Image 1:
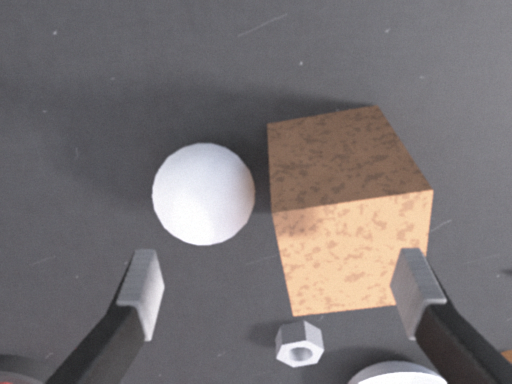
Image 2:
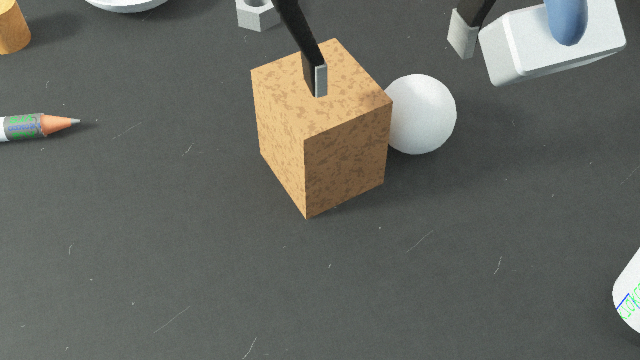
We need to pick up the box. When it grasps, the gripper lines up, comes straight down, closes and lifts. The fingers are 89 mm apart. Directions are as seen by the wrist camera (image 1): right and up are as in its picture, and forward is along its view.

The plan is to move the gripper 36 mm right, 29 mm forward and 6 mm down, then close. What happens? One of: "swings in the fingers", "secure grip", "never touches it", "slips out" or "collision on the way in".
never touches it

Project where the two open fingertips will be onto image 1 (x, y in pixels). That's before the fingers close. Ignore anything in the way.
(255, 268) and (450, 267)

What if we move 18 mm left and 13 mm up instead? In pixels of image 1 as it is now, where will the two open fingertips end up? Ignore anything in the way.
(112, 234) and (346, 232)

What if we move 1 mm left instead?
(157, 268) and (391, 267)
